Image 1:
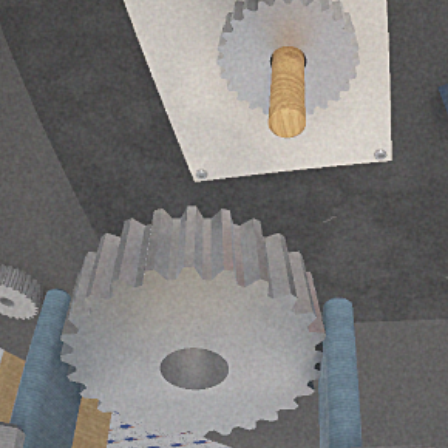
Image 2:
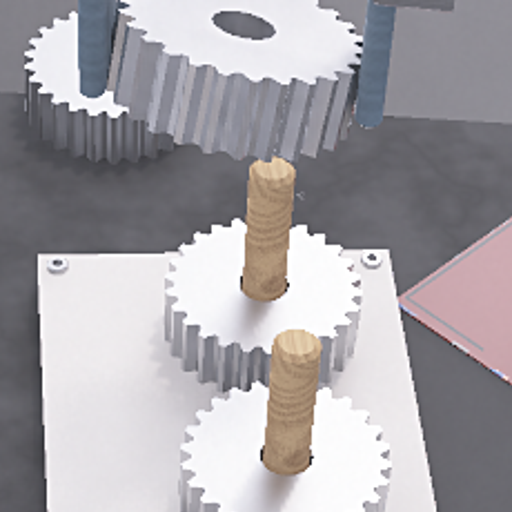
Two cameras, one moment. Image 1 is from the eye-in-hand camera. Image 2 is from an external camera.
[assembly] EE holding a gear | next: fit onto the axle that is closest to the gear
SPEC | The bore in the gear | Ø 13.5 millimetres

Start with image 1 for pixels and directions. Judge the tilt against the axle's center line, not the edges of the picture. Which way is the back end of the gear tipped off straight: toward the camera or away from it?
The back end is tipped toward the camera.
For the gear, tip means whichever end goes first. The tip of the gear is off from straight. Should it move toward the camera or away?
toward
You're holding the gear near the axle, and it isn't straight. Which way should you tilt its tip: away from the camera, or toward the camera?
toward
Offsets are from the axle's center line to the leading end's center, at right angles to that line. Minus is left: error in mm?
-20 mm
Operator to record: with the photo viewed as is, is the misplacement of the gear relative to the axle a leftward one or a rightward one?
Leftward
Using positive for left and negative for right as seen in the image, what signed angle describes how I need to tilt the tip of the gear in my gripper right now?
-6°
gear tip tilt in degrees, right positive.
-6
